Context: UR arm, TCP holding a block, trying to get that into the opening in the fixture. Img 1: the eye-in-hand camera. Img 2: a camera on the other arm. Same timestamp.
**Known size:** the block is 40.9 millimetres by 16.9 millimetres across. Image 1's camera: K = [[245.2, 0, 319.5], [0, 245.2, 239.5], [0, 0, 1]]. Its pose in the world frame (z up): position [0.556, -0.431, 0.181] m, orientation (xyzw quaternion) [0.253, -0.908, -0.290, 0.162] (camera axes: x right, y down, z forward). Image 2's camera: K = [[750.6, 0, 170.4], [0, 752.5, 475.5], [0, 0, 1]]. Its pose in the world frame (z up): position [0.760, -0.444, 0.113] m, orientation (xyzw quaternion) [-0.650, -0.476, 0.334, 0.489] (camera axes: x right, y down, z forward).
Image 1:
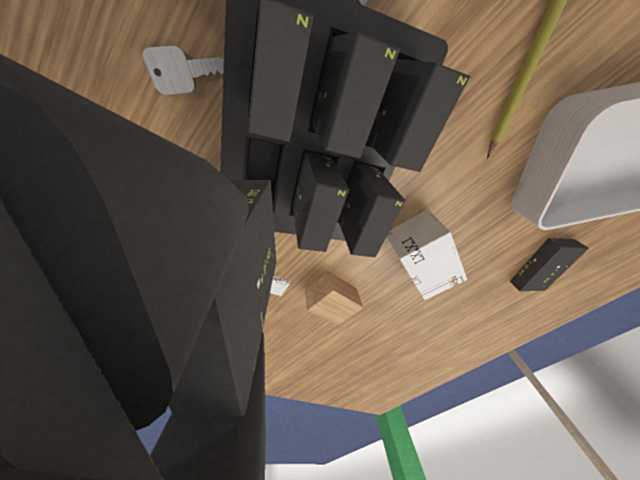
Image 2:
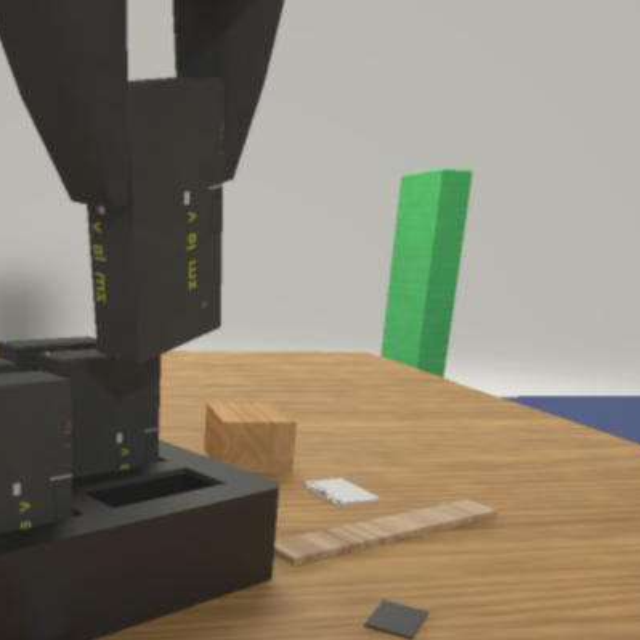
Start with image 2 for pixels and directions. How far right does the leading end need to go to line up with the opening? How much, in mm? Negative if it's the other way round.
-2
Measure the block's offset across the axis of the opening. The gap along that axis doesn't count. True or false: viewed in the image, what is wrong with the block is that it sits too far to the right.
True
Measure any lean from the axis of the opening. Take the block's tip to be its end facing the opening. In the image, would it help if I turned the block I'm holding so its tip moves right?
No
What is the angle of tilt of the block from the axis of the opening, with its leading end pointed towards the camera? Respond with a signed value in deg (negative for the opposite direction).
-13
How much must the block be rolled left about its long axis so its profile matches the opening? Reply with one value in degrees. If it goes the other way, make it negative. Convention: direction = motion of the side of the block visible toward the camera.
+13
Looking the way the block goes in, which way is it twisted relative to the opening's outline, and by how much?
Counterclockwise, 13°
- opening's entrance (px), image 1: (261, 178)
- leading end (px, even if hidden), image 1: (255, 223)
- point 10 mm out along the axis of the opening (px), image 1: (261, 185)
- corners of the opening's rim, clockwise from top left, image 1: (248, 139), (283, 147), (272, 211), (242, 206)
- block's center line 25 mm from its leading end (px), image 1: (243, 249)
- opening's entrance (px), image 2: (152, 485)
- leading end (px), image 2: (161, 340)
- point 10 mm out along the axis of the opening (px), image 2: (153, 457)
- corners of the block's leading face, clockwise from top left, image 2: (100, 353), (180, 319), (218, 328), (138, 365)
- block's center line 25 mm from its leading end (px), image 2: (159, 260)
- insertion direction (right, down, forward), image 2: [-0.03, 0.95, 0.30]
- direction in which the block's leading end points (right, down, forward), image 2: [0.02, 0.87, 0.50]
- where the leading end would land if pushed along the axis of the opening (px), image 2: (157, 485)
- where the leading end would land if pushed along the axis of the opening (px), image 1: (260, 180)
